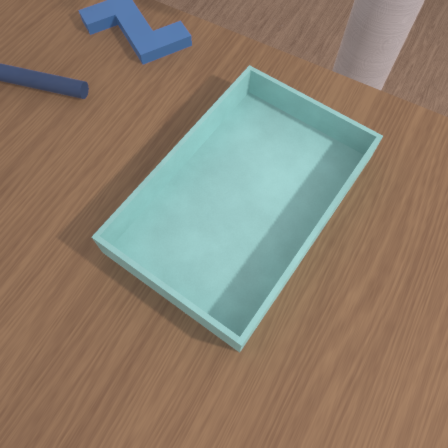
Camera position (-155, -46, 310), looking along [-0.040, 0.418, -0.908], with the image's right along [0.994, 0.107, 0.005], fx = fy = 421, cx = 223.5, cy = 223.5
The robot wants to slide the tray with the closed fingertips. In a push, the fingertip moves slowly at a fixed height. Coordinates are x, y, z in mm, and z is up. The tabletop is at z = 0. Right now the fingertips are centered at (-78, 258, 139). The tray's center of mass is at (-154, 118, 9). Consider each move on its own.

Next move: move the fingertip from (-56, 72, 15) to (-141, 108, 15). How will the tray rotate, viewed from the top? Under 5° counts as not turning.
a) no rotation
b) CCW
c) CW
a

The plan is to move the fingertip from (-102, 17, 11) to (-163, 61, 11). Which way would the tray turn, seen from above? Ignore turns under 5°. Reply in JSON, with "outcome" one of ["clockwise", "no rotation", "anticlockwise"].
{"outcome": "clockwise"}

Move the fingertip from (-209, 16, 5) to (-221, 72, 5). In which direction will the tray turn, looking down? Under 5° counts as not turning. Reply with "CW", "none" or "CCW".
CW

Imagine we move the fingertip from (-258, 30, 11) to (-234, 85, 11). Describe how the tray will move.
It slides, and turns clockwise by about 10° (seen from above).
